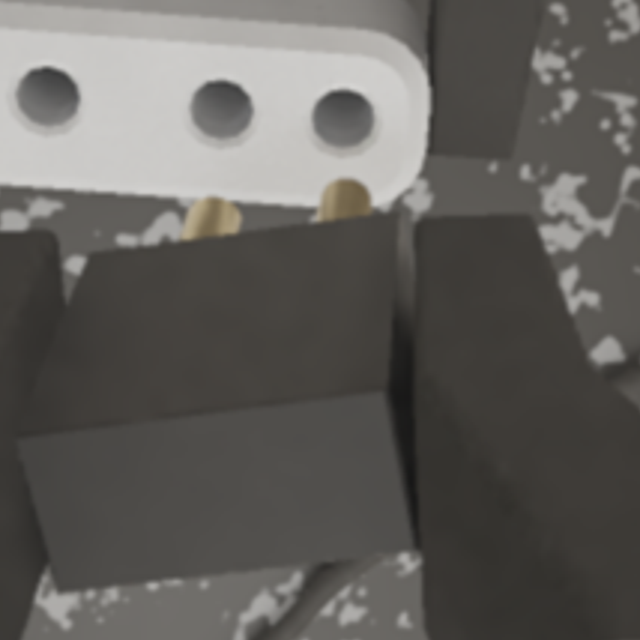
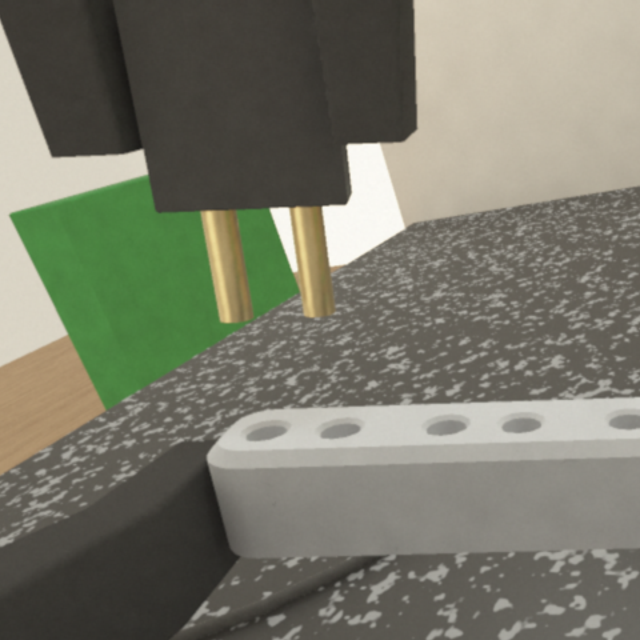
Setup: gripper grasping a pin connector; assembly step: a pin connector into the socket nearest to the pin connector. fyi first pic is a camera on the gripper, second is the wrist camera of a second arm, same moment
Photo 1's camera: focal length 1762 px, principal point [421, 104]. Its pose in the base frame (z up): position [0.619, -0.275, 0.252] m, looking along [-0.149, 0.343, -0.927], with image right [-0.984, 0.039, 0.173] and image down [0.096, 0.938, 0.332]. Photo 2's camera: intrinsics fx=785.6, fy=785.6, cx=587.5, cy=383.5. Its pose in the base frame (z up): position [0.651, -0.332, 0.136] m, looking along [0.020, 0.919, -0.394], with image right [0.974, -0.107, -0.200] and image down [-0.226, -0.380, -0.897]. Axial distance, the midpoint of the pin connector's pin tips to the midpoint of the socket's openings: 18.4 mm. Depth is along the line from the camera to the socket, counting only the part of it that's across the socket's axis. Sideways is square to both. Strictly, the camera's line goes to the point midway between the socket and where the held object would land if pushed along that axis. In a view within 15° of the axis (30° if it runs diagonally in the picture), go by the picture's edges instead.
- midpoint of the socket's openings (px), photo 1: [282, 116]
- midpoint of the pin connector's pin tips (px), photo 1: [280, 210]
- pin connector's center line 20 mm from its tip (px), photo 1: [255, 320]
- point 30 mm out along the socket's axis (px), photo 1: [260, 243]
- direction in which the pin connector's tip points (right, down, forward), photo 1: [0.02, -0.38, 0.93]
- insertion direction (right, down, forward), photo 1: [-0.01, -0.34, 0.94]
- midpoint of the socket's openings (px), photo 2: [302, 429]
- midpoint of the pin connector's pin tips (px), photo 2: [278, 315]
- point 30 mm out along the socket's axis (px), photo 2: [265, 243]
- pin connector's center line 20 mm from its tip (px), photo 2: [258, 181]
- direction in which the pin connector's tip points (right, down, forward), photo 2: [0.01, 0.94, 0.35]
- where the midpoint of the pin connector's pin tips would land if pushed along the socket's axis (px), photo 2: [300, 423]
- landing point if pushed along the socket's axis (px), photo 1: [291, 136]

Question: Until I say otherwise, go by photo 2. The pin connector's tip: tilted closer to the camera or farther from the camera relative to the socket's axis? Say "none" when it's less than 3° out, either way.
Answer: none

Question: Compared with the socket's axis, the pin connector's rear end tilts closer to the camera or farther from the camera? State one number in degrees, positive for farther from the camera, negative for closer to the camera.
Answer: 1

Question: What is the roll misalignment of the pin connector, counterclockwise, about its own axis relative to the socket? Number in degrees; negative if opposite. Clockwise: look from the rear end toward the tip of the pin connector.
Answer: 14

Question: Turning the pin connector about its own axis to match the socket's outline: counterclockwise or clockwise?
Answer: clockwise

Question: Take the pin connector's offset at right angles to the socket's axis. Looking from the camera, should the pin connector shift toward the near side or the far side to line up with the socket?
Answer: Near side

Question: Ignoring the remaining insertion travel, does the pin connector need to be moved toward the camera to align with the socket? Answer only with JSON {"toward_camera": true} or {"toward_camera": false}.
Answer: {"toward_camera": true}

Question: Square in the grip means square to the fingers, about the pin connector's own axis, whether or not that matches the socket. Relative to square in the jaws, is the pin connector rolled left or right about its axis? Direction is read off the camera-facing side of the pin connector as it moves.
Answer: right

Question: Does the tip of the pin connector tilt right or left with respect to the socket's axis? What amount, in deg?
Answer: 3° left

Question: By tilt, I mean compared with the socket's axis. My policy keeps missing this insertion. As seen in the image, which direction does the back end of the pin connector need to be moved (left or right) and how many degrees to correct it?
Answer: Left, 3 degrees
